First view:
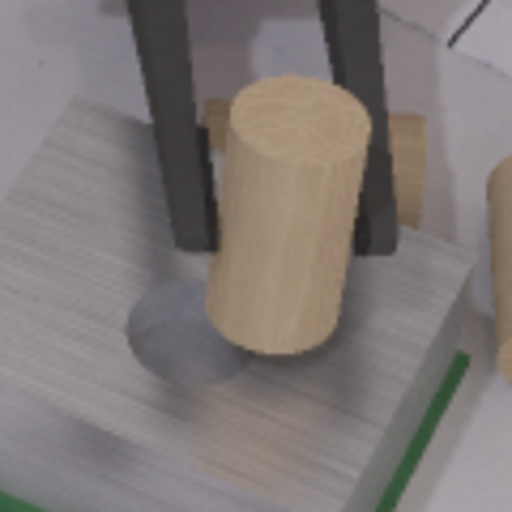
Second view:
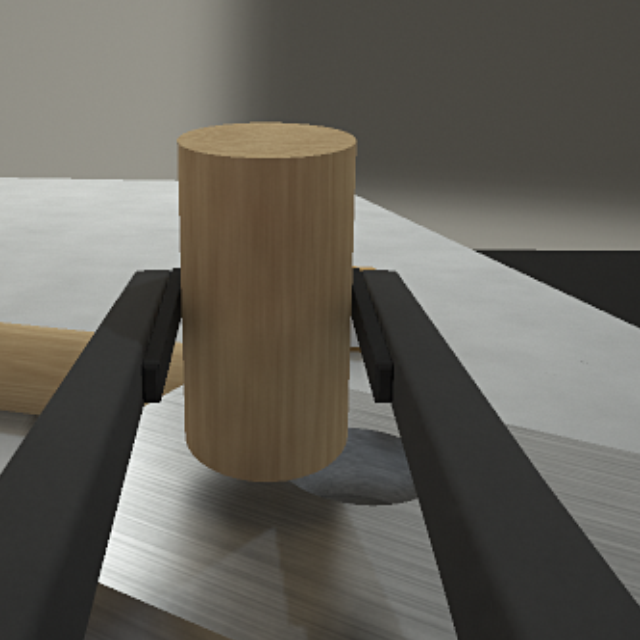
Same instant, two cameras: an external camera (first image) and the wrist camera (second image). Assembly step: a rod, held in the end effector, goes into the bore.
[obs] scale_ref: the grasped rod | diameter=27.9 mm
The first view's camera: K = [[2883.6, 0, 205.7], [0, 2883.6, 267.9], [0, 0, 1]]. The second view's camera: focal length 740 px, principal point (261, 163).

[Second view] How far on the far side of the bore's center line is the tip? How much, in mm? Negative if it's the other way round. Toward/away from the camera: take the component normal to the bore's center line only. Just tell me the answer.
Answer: -3.1
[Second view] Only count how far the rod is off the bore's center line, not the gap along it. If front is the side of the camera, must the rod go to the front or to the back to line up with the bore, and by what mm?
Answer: To the back, 3.1 mm.
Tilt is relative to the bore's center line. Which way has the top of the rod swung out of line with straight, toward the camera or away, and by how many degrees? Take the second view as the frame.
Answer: Toward the camera, 8.9°
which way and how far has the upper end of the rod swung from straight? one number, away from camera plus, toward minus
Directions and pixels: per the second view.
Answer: -8.9°
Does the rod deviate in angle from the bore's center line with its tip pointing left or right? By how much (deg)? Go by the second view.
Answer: Right, 1.1°
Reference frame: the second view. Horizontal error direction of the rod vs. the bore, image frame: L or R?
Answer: L
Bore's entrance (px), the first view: (192, 332)
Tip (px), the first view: (271, 307)
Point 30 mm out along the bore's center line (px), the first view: (203, 241)
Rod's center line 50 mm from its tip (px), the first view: (299, 123)
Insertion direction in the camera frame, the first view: [-0.07, 0.63, 0.78]
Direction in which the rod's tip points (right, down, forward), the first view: [-0.10, 0.74, 0.67]
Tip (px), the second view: (266, 429)
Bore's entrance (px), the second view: (357, 462)
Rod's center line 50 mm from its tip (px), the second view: (266, 144)
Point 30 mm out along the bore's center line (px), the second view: (364, 293)
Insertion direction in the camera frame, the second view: [-0.03, 1.00, 0.08]
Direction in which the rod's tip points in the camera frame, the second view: [0.00, 0.97, 0.23]
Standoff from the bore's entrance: 6.1 mm
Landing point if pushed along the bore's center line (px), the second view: (264, 464)
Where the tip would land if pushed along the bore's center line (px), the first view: (269, 325)
